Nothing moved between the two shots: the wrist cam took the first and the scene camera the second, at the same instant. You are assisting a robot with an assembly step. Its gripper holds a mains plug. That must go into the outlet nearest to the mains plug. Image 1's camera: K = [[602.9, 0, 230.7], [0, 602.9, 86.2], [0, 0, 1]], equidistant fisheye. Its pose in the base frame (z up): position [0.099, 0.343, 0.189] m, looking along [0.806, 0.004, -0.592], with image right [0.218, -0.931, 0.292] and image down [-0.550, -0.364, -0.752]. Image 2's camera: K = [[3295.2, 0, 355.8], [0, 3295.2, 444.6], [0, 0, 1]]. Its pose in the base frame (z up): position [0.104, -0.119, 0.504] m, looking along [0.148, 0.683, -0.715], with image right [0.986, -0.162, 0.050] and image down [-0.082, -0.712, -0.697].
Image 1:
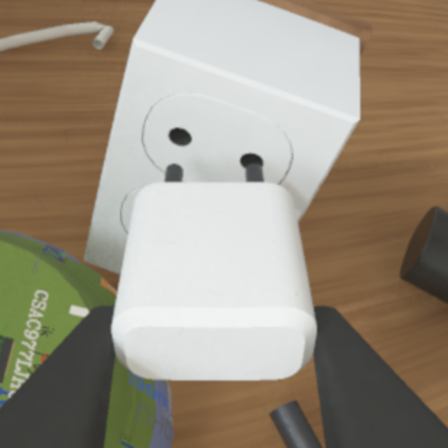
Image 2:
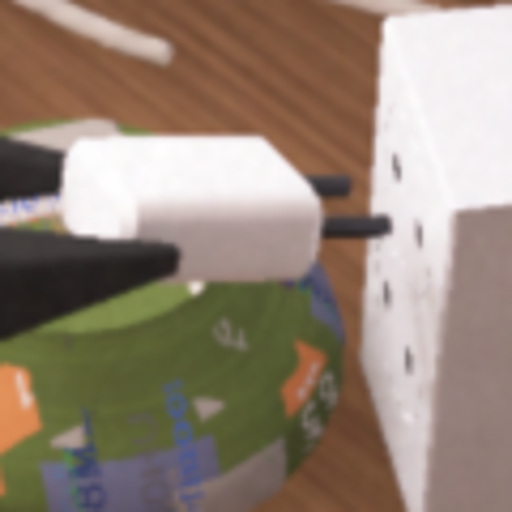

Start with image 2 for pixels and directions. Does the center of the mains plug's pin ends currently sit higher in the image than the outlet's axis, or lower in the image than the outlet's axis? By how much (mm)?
0 mm

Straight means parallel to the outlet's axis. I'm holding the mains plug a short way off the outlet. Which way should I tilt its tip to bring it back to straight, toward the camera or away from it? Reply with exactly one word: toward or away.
toward

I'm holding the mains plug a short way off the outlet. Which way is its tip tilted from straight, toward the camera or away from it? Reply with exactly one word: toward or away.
away

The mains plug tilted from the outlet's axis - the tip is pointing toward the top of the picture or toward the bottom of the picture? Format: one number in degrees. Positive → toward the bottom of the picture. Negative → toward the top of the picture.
4

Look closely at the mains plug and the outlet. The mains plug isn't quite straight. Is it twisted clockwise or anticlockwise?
anticlockwise

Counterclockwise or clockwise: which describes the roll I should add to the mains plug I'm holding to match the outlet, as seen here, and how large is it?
Clockwise, 17°.
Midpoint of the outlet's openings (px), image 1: [215, 149]
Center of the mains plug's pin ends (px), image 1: [214, 170]
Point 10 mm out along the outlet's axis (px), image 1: [208, 176]
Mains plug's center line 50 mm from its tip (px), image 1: [214, 326]
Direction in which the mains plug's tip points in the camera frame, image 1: [-0.02, -0.43, 0.90]
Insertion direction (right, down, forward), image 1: [0.17, -0.57, 0.81]
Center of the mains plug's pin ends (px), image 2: [369, 205]
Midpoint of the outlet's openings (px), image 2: [407, 200]
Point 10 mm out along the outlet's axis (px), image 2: [356, 206]
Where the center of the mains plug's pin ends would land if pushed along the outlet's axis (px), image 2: [409, 201]
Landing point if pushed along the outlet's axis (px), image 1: [220, 149]

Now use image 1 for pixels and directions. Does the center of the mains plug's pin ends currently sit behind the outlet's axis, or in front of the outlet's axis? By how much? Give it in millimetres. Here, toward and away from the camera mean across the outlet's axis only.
In front, 1 mm
